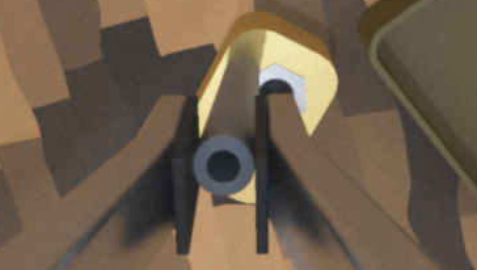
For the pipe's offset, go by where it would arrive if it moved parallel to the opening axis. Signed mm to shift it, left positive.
-12.1 mm
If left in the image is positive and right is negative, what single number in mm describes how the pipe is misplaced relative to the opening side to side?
+12.1 mm
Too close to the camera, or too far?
Too close.
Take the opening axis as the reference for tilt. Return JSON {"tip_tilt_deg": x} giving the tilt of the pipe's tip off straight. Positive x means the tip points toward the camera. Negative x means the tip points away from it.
{"tip_tilt_deg": -10}
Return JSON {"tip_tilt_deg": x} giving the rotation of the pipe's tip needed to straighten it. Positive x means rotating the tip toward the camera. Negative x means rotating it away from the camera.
{"tip_tilt_deg": 10}
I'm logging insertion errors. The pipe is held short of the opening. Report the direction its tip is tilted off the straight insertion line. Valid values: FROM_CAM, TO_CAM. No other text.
FROM_CAM
